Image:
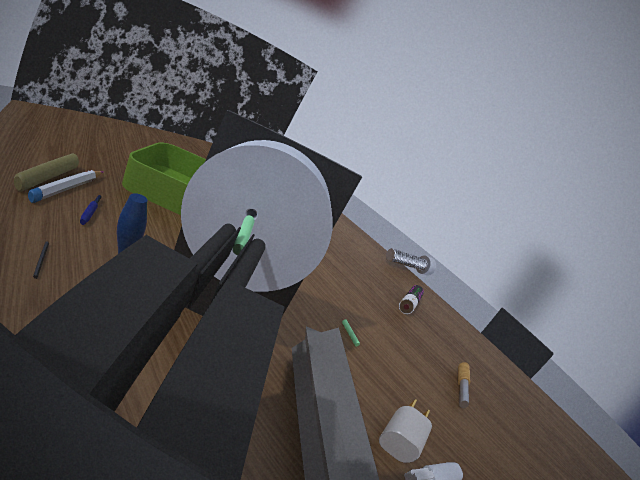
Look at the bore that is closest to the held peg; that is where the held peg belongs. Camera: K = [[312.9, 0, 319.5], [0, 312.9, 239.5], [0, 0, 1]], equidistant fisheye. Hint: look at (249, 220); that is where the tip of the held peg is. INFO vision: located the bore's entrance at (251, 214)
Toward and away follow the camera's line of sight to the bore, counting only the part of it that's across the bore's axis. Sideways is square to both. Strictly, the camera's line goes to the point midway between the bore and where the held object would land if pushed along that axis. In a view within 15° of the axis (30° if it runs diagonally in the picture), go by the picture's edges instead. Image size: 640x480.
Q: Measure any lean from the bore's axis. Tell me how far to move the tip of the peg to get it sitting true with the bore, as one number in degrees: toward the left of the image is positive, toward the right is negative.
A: -4°
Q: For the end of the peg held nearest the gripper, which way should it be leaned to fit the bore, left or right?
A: left
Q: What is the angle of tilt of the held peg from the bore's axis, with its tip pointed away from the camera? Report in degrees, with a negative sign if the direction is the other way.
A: 0
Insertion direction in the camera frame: [-0.01, -0.39, 0.92]
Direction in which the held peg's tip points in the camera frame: [-0.07, -0.43, 0.90]
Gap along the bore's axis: 7 mm
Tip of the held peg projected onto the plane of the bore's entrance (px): (252, 215)
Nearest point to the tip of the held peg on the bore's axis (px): (248, 219)
